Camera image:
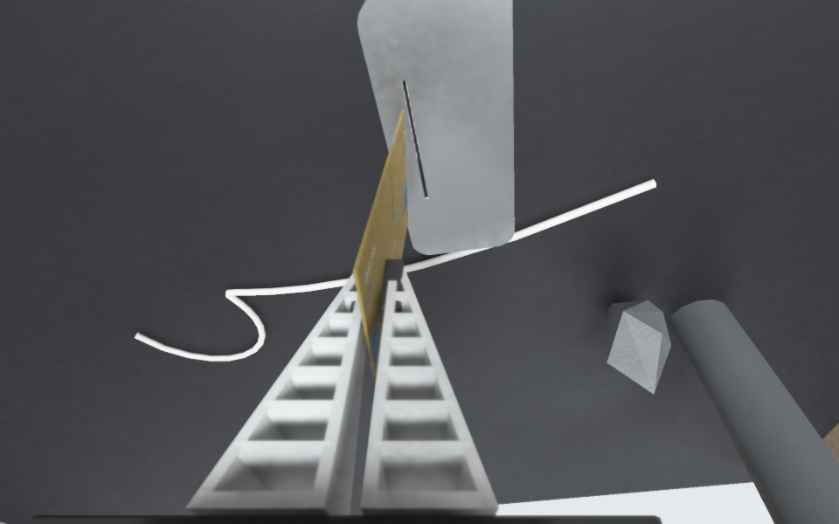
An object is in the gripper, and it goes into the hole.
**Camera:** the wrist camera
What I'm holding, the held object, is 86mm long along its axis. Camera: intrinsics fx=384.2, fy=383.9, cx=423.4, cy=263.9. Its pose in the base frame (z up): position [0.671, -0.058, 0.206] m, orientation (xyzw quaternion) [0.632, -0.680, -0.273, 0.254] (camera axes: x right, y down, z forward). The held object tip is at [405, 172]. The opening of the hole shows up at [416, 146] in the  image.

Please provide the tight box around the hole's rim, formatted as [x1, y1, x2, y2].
[402, 83, 427, 196]
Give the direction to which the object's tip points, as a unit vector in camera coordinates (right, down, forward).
[0.09, -0.70, 0.71]
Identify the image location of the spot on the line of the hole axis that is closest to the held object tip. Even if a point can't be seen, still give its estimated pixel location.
[416, 156]
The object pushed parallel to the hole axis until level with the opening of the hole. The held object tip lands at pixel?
[406, 161]
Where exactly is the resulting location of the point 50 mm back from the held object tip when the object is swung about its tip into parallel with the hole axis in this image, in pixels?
[400, 249]
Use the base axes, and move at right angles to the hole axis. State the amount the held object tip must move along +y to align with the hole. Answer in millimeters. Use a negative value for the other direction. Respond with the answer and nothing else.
-5.2
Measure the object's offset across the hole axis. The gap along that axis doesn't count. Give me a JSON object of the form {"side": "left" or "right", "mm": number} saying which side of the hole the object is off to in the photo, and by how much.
{"side": "left", "mm": 4.2}
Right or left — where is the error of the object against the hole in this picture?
Left
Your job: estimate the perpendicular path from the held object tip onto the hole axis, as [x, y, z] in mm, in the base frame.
[7.0, -5.2, 0.0]
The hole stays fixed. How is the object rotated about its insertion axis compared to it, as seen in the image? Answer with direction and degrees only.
clockwise 9.7 degrees
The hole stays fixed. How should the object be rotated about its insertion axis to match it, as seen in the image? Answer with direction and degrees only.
counterclockwise 9.7 degrees
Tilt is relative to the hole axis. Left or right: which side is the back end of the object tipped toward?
Left
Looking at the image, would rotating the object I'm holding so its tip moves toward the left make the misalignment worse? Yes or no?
No
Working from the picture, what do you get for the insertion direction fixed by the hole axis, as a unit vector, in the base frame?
[0.00, 0.00, -1.00]
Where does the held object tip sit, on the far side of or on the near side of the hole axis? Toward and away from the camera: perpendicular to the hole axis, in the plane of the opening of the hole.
Far side
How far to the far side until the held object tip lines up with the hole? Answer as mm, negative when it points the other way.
-7.7
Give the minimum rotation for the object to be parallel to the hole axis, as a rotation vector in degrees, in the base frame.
[5, 1, 0]
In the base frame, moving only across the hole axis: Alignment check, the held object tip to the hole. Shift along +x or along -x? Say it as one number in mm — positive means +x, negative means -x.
7.0
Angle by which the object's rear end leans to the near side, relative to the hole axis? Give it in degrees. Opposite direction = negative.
-1.4
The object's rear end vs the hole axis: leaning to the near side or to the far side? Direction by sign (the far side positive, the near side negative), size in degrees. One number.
1.4
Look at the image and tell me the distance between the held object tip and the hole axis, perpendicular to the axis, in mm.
8.8 mm
